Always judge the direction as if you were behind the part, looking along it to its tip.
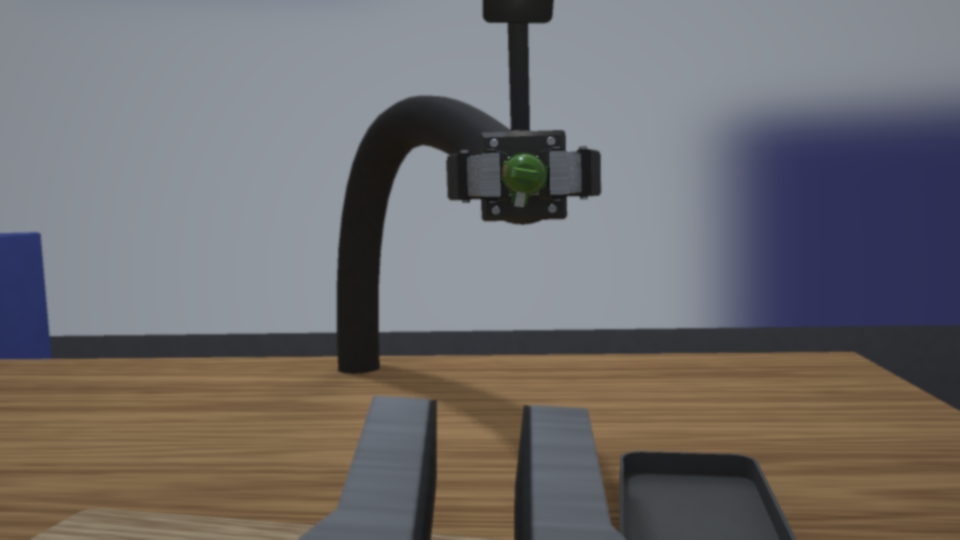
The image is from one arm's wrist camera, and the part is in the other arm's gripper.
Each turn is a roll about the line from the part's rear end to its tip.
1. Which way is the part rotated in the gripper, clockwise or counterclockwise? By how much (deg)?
11° counterclockwise
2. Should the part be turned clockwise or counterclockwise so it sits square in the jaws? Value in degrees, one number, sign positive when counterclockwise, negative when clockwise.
-11
